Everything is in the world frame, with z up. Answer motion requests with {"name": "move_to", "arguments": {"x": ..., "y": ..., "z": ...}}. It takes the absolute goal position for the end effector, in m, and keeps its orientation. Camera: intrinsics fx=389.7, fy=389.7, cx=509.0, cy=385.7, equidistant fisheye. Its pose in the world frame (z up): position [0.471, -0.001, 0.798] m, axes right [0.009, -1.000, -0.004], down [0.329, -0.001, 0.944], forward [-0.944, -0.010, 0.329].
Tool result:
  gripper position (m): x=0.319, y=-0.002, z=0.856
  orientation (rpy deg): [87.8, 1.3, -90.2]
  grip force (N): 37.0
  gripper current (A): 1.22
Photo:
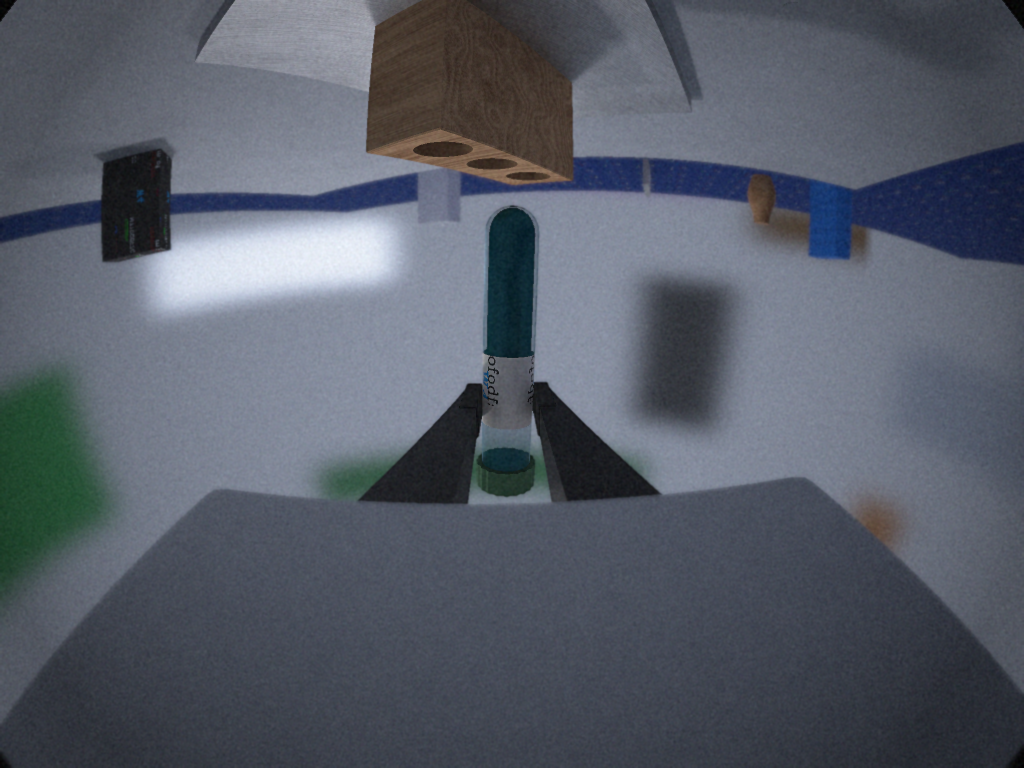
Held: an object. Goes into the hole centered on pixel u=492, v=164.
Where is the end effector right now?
x=0.319, y=-0.002, z=0.856
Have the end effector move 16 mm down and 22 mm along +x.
{"name": "move_to", "arguments": {"x": 0.341, "y": -0.002, "z": 0.840}}
